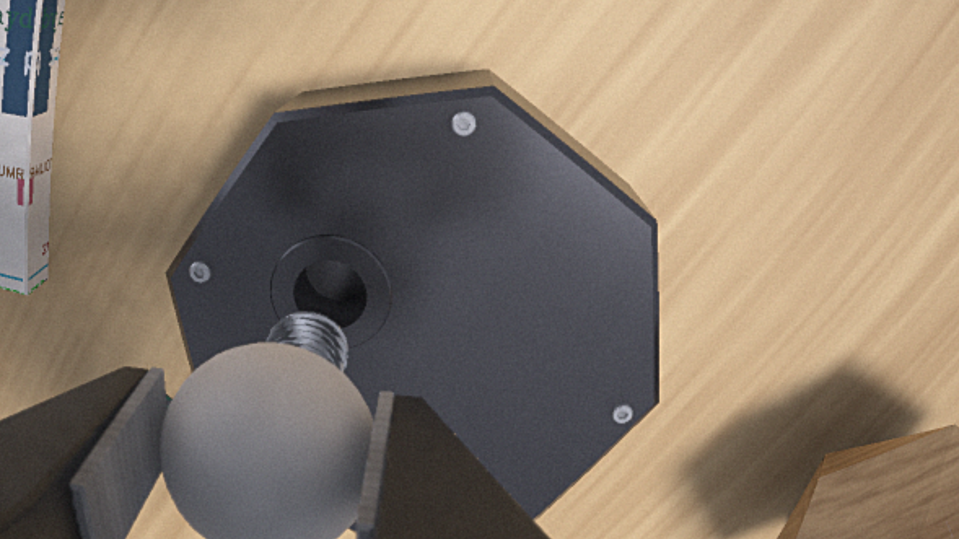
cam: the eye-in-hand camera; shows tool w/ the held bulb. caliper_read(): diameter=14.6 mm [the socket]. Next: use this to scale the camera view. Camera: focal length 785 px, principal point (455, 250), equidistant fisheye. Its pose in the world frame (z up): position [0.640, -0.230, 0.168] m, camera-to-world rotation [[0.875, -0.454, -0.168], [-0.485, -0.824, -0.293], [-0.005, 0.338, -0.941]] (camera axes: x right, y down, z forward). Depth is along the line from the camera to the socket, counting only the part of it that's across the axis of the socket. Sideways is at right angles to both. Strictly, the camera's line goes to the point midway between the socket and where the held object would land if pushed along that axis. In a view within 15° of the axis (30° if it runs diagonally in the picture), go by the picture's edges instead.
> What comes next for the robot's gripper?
It's lined up and straight, so guide it straight in.
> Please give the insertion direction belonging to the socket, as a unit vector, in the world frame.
[0.00, 0.00, -1.00]
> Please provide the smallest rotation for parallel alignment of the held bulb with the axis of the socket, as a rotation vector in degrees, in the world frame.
[0, 0, 0]
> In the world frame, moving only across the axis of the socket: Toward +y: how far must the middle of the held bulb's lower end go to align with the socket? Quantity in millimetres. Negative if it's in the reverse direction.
-0.2
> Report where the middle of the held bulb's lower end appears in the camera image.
(309, 346)
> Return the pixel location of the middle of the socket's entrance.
(329, 295)
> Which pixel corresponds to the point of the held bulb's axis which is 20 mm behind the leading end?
(285, 408)
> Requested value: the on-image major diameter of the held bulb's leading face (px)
80
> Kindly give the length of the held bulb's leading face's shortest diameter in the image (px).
69
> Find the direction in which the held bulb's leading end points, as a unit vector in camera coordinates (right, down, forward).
[0.01, -0.34, 0.94]
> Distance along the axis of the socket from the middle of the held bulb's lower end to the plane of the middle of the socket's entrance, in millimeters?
22.3 mm
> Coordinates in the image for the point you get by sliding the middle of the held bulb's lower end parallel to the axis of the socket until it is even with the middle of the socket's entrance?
(329, 294)
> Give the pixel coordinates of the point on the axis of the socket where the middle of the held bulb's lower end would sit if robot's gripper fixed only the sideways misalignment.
(309, 347)
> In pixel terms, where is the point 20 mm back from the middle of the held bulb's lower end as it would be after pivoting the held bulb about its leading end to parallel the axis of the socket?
(285, 408)
